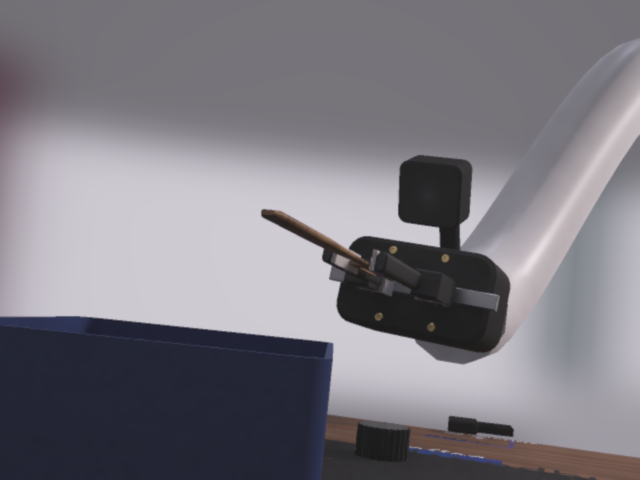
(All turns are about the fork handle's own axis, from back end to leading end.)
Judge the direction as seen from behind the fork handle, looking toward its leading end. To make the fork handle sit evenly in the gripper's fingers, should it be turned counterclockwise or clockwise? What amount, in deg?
counterclockwise, 3°
